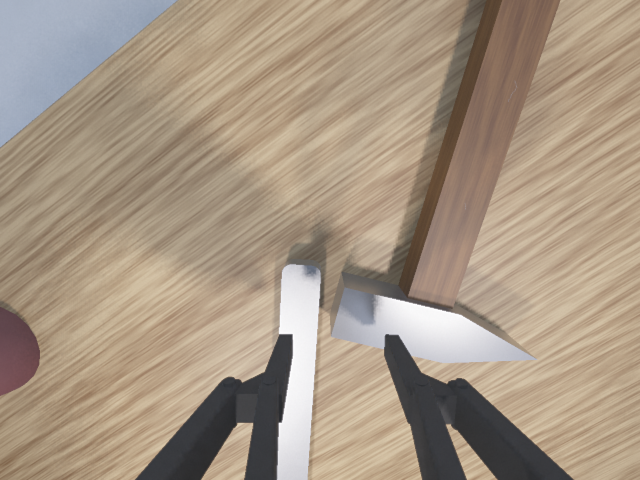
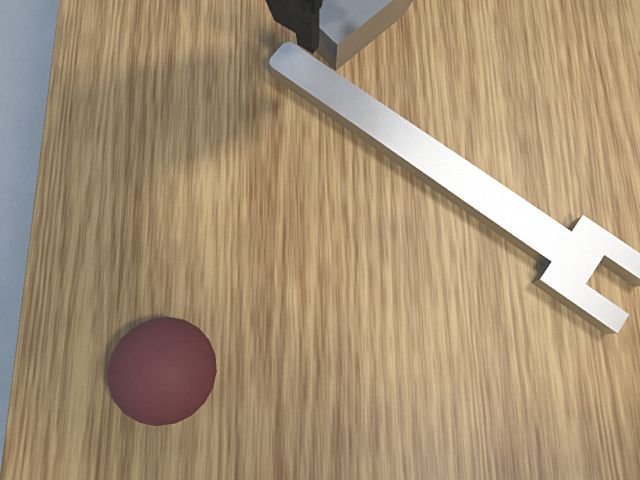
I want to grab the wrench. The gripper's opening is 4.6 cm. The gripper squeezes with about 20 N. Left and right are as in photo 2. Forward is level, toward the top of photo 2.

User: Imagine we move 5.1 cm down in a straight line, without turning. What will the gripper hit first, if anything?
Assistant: The hammer
